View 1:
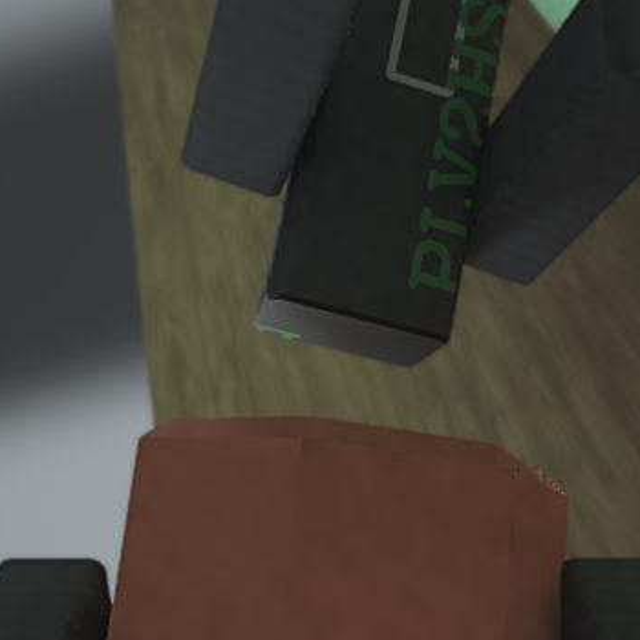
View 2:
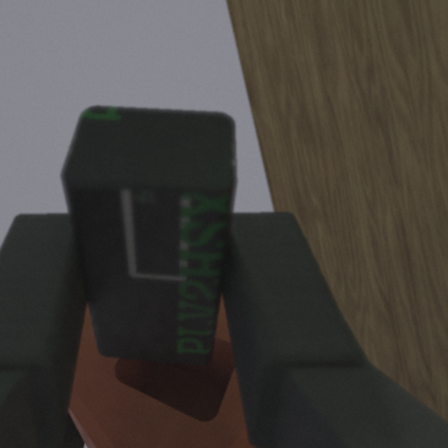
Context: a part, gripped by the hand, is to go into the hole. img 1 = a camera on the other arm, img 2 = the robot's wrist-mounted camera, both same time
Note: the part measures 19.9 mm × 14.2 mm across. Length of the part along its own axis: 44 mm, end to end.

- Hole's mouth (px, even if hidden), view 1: (360,453)
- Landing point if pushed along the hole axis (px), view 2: (163,356)
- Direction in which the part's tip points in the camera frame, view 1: [-0.19, 0.97, -0.16]
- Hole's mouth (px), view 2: (176,361)
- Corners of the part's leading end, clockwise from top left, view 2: (111,285), (210,293), (209,364), (98,354)
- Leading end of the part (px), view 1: (347,336)
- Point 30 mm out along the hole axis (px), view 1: (386,192)
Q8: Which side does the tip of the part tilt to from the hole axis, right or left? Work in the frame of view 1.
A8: Left
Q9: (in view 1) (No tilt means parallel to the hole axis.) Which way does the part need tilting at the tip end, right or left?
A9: Right
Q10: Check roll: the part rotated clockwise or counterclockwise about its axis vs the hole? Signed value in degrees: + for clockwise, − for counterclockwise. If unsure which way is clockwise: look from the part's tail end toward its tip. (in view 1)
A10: -21
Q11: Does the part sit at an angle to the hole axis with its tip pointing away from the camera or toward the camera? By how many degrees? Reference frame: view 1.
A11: Away, 1 deg
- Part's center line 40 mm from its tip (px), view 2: (153,167)
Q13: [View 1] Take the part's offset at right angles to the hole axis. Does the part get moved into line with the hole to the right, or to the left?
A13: right
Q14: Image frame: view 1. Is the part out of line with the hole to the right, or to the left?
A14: left
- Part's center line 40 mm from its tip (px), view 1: (411,16)
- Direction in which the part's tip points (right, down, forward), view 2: [0.01, 0.75, 0.66]
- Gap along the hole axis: 0.0128 m
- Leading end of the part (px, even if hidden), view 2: (157,322)
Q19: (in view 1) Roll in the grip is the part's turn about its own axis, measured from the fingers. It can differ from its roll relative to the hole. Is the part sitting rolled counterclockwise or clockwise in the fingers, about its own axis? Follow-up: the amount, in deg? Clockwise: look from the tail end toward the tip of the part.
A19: Clockwise, 6 deg
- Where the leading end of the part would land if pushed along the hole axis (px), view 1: (334,451)
